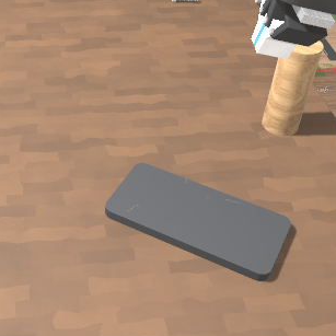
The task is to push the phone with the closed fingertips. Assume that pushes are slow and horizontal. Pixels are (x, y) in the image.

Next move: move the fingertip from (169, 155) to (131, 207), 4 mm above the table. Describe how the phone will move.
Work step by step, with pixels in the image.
In the image, it goes mostly down.
The center of mass is at (196, 217).
The push's line passes left of the center of mass.
Pushing down, left of the center of mass, turns it counterclockwise.
Answer: It slides, and turns counterclockwise by about 40° (seen from above).
